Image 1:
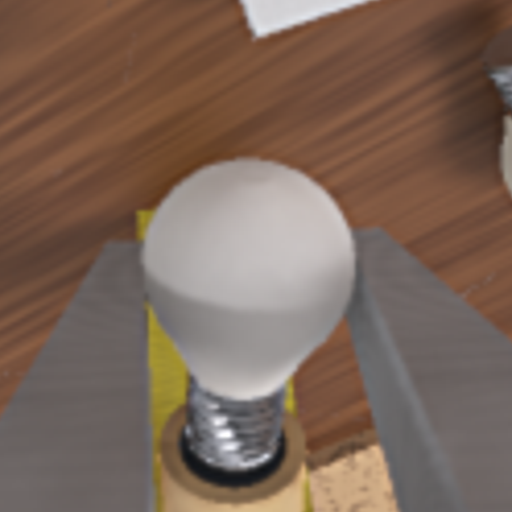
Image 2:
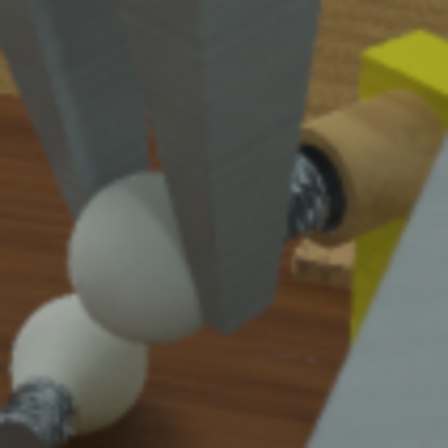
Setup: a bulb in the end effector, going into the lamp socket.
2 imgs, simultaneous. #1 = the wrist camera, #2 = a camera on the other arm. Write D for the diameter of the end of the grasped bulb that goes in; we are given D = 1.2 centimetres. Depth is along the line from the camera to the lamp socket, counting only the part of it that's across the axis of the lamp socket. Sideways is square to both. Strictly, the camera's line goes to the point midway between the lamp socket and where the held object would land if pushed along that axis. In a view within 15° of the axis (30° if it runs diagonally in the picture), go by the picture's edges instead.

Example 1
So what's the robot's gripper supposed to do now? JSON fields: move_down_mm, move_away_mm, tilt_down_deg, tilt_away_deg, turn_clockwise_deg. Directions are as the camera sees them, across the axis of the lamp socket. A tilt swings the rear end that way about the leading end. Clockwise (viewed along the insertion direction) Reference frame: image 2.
{"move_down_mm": 0.2, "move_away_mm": 0.2, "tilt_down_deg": -1, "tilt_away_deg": -6, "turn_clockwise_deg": 0}
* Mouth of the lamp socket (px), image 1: [232, 444]
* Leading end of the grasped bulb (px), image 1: [232, 435]
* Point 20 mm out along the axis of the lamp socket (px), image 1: [232, 329]
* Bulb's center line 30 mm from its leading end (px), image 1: [249, 236]
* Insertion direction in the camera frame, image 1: [0.05, 0.78, 0.62]
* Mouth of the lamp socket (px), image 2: [314, 187]
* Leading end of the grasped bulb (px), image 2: [304, 190]
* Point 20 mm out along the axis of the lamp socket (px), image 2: [207, 232]
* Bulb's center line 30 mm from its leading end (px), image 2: [130, 268]
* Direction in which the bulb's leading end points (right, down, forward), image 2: [0.75, -0.25, 0.61]
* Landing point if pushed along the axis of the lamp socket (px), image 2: [315, 186]
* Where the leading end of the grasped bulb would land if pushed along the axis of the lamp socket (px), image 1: [232, 445]
